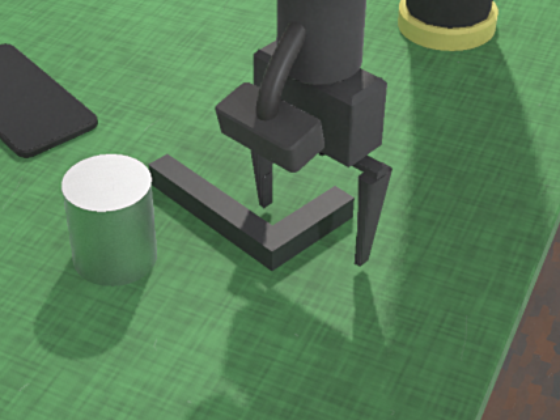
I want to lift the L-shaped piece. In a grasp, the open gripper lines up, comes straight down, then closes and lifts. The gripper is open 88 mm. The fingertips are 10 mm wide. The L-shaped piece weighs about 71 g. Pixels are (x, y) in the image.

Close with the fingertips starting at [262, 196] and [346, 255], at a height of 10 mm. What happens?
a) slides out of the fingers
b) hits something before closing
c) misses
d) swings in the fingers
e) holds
e
